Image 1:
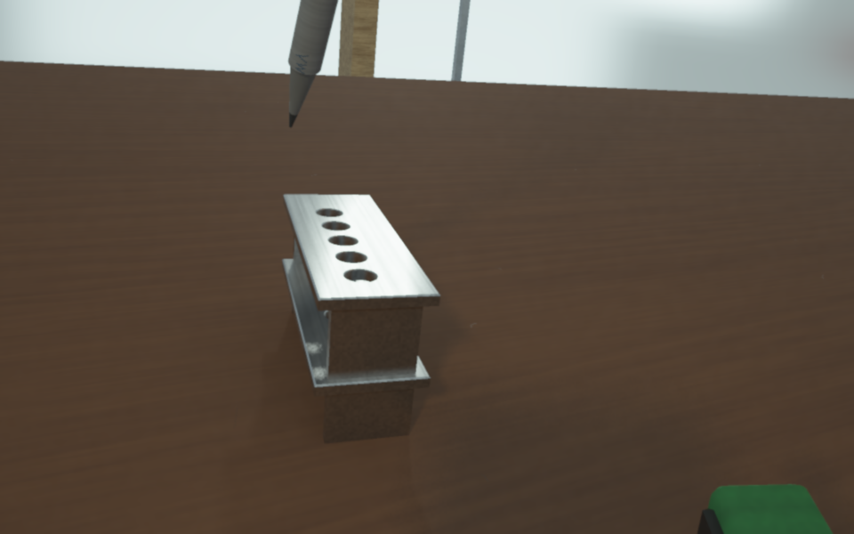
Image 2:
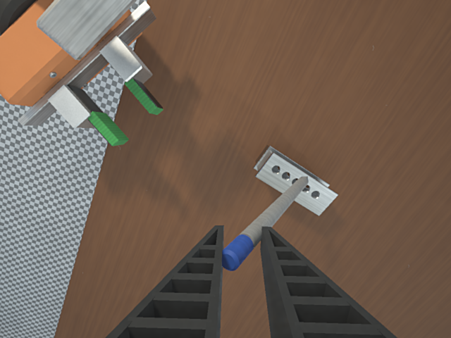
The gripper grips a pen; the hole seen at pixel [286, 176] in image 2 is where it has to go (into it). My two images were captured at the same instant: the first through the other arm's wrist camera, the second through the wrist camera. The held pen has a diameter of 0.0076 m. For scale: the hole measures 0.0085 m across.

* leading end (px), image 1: (290, 126)
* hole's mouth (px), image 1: (351, 256)
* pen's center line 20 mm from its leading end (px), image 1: (306, 56)
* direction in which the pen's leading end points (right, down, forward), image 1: [-0.32, 0.63, 0.70]
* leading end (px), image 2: (307, 176)
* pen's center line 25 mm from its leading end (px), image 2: (301, 182)
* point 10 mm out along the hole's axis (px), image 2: (288, 180)
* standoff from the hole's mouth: 35 mm
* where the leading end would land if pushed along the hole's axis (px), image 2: (297, 162)
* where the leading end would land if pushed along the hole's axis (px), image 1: (287, 257)
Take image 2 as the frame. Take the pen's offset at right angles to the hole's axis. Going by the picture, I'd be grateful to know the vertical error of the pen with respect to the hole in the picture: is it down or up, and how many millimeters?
Up, 14 mm
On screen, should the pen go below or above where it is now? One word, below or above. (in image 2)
below
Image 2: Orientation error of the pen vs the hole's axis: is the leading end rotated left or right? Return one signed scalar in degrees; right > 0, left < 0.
26
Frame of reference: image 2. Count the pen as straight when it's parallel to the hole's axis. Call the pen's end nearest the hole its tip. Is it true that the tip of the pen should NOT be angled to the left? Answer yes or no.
no
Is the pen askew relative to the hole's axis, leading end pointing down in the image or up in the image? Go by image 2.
down
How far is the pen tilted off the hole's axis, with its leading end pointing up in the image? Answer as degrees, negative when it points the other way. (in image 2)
-9
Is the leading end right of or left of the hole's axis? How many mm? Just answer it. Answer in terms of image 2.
10 mm right
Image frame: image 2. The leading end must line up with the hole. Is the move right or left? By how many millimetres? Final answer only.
10 mm left
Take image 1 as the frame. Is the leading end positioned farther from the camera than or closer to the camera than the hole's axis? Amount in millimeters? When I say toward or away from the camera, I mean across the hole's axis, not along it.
2 mm closer
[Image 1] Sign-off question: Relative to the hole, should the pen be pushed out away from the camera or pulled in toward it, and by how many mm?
Out away from the camera, 2 mm
